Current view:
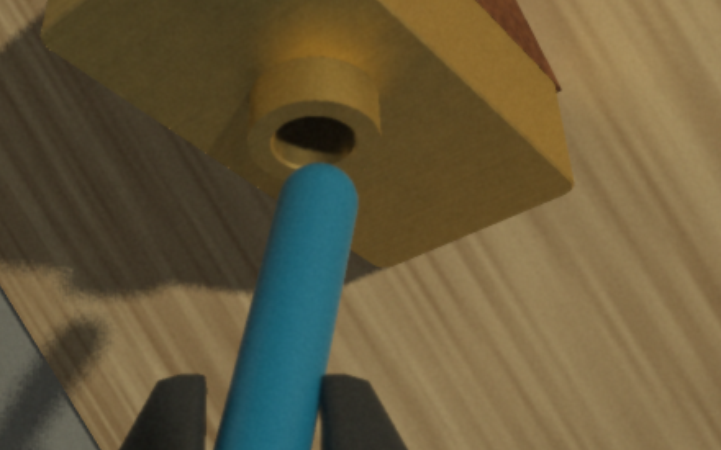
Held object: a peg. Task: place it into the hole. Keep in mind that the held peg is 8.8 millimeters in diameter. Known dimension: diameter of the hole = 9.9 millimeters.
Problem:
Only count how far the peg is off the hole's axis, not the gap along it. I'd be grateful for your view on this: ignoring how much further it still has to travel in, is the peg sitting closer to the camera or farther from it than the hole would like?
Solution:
closer
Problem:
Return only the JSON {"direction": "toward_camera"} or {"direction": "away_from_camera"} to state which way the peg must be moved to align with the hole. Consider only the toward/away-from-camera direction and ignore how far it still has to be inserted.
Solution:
{"direction": "away_from_camera"}
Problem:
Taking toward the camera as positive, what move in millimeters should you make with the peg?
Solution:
-4 mm
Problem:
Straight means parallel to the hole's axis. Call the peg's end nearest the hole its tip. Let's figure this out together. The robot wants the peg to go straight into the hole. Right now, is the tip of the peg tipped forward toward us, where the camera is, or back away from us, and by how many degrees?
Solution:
Back away from us, 4 degrees.
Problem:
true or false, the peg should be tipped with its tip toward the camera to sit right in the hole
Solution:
true
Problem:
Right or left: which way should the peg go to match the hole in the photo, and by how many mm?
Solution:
Left, 1 mm
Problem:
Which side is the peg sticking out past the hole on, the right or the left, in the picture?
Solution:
right
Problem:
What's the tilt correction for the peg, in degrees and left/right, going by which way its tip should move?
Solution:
11° left
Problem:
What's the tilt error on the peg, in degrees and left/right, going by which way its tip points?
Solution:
11° right
